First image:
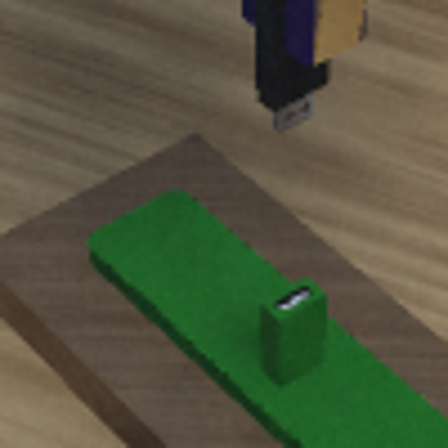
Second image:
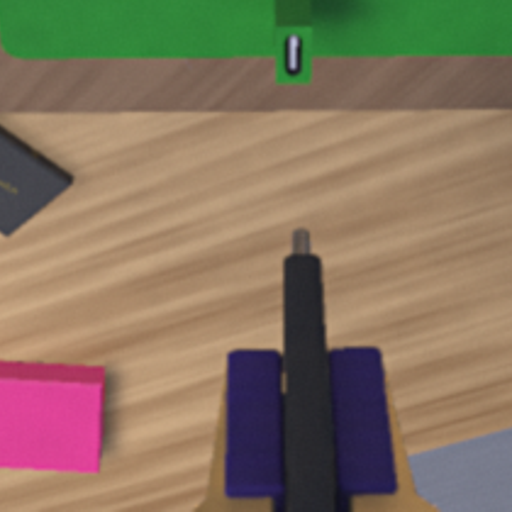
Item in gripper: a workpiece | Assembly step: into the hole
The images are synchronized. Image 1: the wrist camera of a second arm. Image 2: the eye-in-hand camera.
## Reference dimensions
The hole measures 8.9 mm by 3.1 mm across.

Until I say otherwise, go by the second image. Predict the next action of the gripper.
It's lined up and straight, so push it straight in.
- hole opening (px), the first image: [293, 298]
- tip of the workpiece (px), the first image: [293, 123]
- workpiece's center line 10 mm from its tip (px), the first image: [293, 78]
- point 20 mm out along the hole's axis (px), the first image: [293, 223]
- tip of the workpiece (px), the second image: [300, 248]
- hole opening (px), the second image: [293, 55]
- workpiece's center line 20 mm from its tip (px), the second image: [305, 373]
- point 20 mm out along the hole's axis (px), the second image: [296, 131]
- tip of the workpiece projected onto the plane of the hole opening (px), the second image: [293, 55]
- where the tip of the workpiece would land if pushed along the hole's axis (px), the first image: [293, 298]
